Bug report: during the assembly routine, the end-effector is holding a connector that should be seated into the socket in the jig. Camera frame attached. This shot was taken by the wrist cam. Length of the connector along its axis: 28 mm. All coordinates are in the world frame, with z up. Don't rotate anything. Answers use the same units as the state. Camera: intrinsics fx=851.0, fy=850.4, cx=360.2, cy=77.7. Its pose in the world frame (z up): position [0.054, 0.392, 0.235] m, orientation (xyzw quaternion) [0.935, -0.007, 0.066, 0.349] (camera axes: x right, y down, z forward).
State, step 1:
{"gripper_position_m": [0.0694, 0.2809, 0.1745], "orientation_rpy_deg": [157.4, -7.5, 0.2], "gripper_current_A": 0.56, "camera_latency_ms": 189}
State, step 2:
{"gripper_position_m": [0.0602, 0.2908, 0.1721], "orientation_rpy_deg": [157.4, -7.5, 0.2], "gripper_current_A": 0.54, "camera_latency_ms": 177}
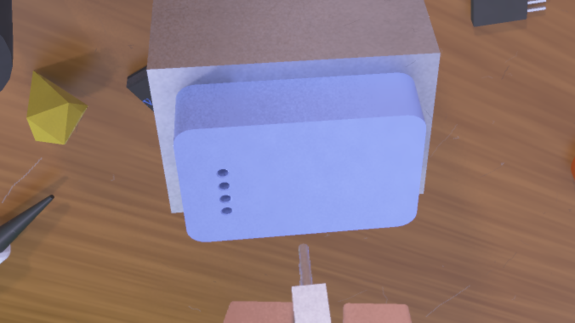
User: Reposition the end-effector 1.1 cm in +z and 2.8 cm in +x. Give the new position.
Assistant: [0.0882, 0.2908, 0.1831]

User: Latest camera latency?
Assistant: 177 ms

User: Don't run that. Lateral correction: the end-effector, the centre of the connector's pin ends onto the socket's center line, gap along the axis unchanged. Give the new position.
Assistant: [0.0479, 0.2744, 0.1721]

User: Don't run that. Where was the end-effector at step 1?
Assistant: [0.0694, 0.2809, 0.1745]
